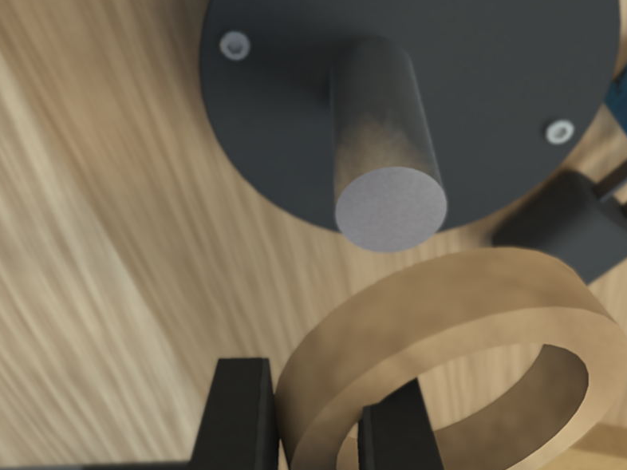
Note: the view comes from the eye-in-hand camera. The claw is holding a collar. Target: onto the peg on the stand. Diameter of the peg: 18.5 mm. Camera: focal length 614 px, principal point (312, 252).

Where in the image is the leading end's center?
(433, 369)

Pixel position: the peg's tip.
(390, 212)

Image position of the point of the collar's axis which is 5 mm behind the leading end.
(453, 409)

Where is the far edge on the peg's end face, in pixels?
(397, 251)

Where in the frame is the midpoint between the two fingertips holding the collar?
(316, 400)

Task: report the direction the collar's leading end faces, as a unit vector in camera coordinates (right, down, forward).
[-0.26, -0.66, 0.71]

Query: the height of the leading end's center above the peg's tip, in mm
40.1 mm

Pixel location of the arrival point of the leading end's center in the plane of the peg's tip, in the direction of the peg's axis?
(396, 155)

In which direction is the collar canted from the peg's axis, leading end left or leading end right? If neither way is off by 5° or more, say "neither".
Left

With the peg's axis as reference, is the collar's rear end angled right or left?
Right

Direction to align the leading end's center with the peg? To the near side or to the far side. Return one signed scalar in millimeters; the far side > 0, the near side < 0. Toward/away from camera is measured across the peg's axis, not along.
11.1

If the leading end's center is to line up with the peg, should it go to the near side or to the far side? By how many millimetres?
Far side, 11.1 mm

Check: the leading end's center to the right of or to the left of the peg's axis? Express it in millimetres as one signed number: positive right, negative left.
2.3
